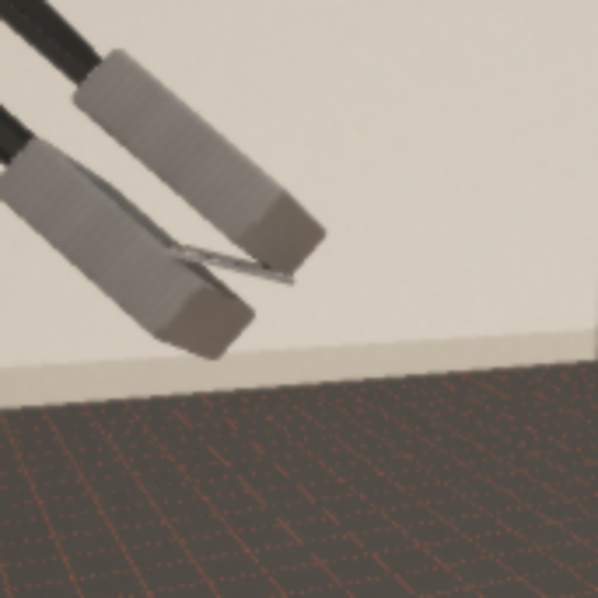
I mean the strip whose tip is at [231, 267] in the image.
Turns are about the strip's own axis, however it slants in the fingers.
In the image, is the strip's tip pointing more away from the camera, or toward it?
toward

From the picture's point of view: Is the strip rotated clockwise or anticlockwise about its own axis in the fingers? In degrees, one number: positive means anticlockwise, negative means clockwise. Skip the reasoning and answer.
27

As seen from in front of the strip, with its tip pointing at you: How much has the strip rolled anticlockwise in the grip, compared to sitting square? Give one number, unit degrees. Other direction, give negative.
27

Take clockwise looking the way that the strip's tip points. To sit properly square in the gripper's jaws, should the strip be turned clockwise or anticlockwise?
anticlockwise
